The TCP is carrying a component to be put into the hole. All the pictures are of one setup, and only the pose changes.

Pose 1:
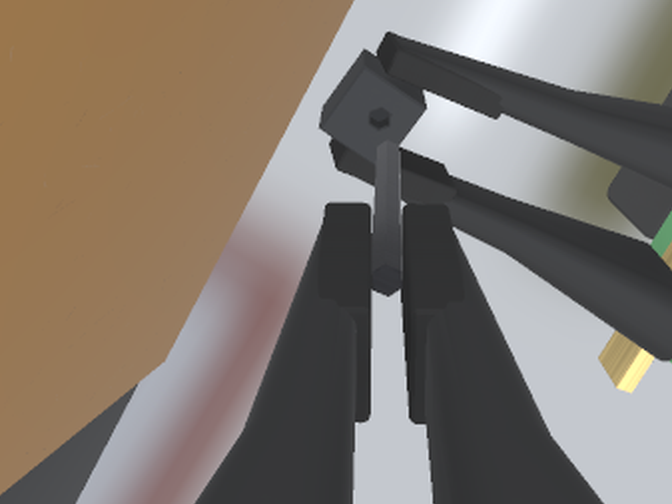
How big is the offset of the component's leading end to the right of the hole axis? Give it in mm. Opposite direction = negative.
1.4
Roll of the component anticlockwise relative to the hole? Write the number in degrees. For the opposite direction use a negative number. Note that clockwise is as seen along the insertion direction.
11
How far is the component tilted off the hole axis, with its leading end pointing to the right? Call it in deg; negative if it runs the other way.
1
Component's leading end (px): [388, 151]
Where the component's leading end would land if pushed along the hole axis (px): [385, 105]
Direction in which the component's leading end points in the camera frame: [0.06, -0.17, 0.98]
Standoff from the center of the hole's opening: 29.5 mm

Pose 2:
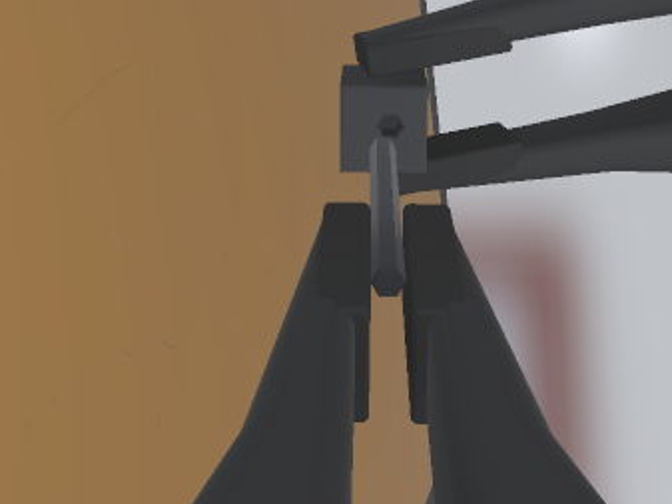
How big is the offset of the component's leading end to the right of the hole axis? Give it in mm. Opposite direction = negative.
-1.6
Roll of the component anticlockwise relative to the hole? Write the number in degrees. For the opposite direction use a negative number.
0
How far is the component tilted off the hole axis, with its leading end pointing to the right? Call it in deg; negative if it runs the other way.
0
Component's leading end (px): [382, 147]
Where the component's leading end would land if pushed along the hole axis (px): [382, 135]
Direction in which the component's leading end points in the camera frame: [0.04, -0.20, 0.98]
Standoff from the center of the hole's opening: 6.7 mm

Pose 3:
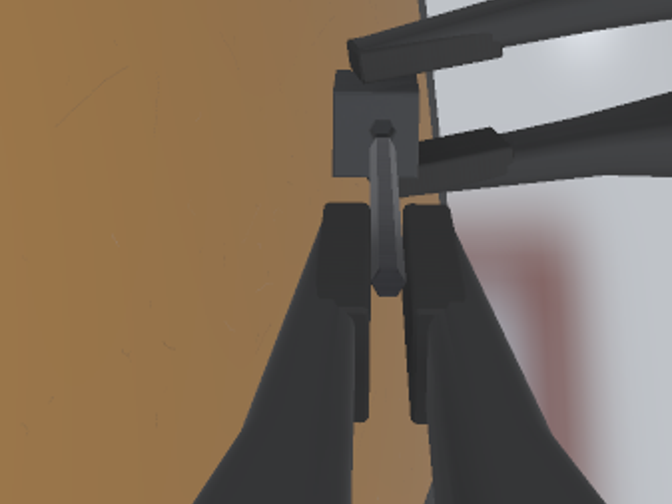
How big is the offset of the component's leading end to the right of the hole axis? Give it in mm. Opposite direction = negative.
0.0
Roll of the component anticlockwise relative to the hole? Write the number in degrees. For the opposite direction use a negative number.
0
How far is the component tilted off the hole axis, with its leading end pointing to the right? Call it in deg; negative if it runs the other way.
0
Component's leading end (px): [382, 147]
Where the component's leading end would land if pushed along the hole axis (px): [382, 132]
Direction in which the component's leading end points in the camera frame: [0.04, -0.20, 0.98]
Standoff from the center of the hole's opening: 8.7 mm

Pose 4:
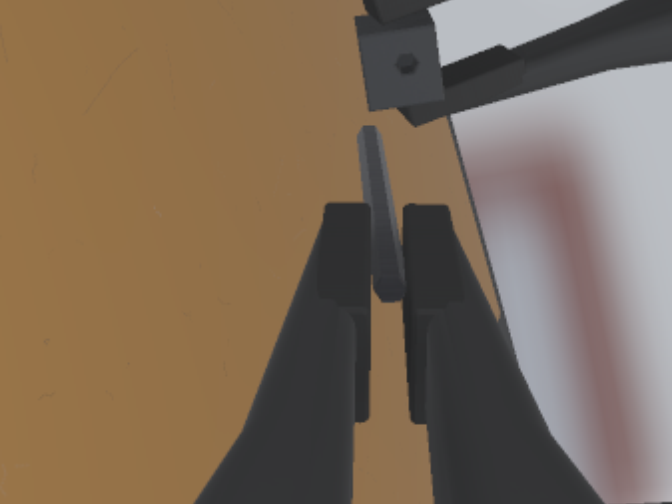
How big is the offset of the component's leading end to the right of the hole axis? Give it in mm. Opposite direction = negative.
-10.3
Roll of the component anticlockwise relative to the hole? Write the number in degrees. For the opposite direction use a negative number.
-7
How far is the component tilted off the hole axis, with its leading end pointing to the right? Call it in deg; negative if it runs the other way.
0
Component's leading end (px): [369, 135]
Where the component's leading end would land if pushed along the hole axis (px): [361, 84]
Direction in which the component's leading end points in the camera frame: [-0.02, -0.26, 0.97]
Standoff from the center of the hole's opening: 28.9 mm

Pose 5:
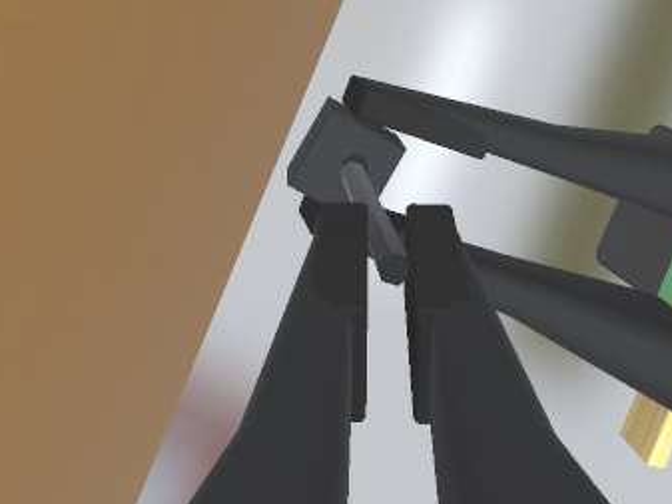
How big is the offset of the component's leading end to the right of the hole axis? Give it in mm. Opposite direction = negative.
-1.0
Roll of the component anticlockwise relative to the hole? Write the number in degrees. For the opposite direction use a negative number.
11
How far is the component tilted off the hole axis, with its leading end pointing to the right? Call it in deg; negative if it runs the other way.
-2
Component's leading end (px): [352, 172]
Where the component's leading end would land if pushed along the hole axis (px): [349, 164]
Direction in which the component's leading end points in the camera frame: [-0.09, -0.07, 0.99]
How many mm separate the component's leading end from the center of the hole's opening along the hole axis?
Can't tell exactly when looking along the axis: roughly 3 to 21 mm. A side view would help.

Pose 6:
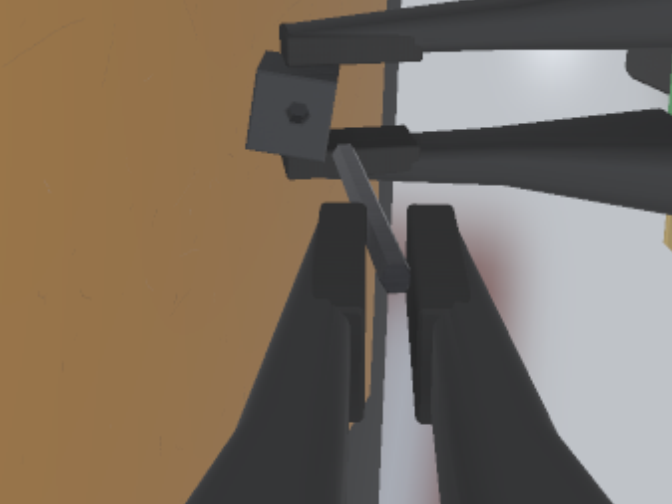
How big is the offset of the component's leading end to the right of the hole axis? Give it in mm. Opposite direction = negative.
10.3
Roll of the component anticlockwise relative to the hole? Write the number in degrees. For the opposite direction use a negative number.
9
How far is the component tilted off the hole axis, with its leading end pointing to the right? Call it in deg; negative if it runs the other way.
-9
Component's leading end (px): [344, 153]
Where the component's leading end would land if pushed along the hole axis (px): [347, 121]
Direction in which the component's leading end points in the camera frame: [-0.12, -0.16, 0.98]
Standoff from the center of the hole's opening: 18.9 mm

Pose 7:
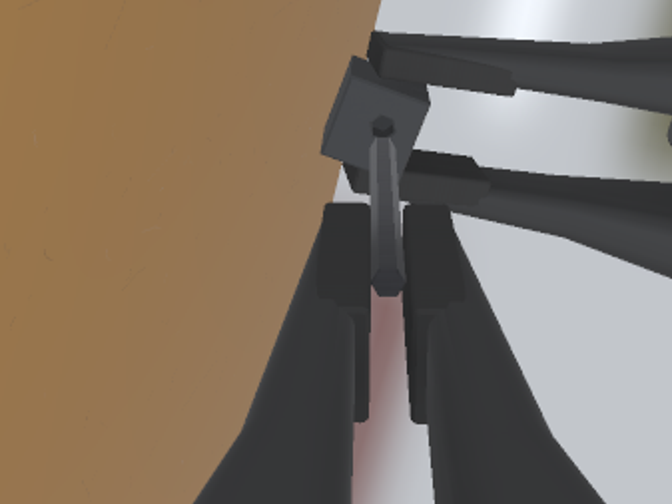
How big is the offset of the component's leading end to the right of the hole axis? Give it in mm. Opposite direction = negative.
-0.1
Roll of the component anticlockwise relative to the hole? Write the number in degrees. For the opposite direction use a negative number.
21
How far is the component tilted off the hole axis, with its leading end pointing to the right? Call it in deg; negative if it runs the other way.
0
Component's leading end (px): [382, 146]
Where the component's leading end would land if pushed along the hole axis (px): [381, 128]
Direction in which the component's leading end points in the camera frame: [0.04, -0.20, 0.98]
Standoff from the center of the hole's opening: 11.0 mm

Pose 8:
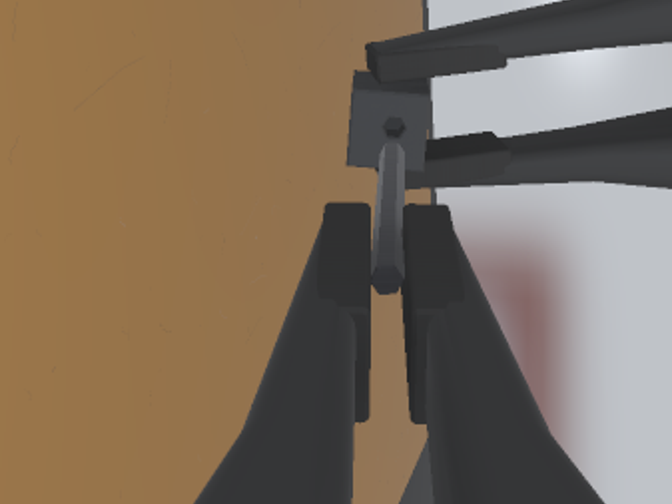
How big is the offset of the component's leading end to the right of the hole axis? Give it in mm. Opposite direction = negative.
-0.4
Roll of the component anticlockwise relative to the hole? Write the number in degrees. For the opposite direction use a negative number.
8
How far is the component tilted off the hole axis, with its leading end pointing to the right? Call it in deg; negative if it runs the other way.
1
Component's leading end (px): [392, 152]
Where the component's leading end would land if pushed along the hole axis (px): [391, 111]
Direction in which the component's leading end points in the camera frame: [0.07, -0.17, 0.98]
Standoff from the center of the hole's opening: 26.4 mm
